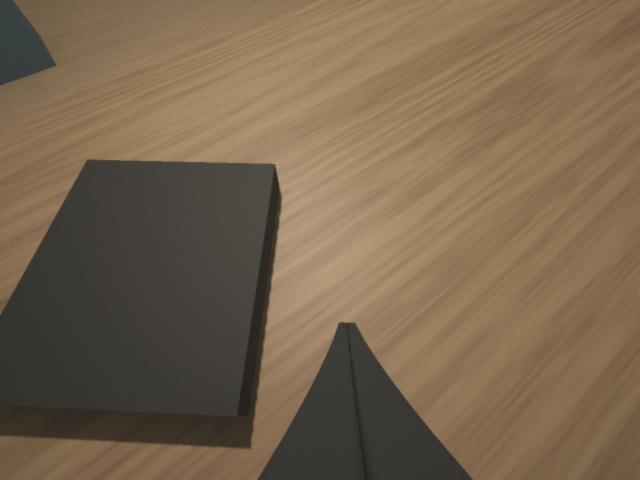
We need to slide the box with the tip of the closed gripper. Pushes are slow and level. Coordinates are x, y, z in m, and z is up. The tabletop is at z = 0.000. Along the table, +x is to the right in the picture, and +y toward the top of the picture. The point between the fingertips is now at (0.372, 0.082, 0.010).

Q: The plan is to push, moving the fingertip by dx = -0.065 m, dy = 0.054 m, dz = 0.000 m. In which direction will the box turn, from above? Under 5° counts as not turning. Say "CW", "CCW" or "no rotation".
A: CCW

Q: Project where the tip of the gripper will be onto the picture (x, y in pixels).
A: (226, 230)

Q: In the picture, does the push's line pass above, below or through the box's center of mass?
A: Above it

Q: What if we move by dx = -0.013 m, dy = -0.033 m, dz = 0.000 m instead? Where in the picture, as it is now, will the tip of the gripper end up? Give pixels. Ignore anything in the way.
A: (318, 406)
